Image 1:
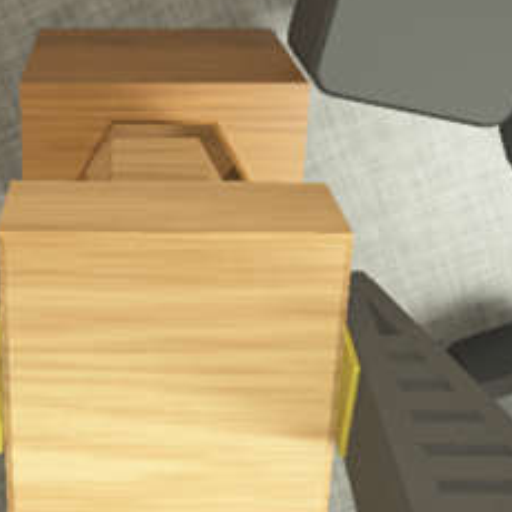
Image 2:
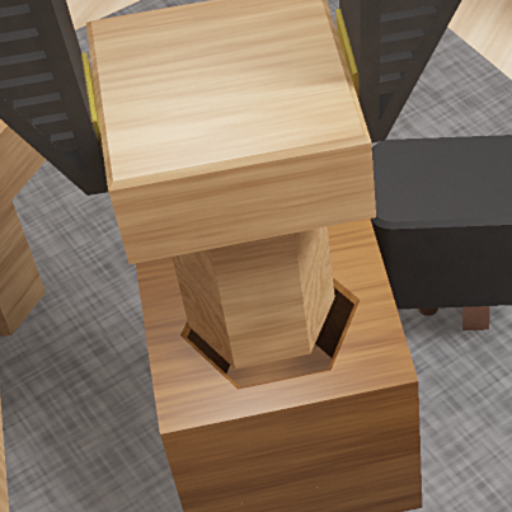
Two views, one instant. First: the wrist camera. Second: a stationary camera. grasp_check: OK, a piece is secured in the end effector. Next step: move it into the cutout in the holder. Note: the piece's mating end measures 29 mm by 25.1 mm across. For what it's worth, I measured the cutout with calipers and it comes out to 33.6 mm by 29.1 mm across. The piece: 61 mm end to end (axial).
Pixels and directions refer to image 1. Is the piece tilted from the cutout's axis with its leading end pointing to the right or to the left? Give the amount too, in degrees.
0°
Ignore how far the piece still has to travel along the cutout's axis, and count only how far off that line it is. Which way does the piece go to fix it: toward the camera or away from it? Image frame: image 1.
Away from the camera, 1 mm.
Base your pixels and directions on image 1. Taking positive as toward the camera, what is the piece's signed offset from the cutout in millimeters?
+1 mm
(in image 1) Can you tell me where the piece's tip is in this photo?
(154, 206)
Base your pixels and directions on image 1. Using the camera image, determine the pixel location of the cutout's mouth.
(161, 205)
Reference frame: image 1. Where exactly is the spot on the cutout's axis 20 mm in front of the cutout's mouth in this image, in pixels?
(166, 251)
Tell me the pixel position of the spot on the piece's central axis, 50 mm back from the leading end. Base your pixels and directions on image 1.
(166, 347)
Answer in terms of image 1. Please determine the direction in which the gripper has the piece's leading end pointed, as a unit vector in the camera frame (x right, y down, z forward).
[0.03, -0.36, 0.93]
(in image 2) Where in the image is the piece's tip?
(262, 311)
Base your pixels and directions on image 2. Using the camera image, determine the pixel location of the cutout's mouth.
(270, 317)
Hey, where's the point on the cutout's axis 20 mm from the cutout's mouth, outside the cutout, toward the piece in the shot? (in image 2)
(259, 250)
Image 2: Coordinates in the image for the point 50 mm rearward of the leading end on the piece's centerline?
(229, 124)
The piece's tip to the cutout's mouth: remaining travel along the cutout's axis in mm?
2 mm
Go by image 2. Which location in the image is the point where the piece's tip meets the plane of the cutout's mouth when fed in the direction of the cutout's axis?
(263, 317)
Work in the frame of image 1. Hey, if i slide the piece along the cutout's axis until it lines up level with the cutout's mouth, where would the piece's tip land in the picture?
(153, 202)
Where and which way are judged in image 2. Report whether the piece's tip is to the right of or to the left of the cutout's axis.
Left
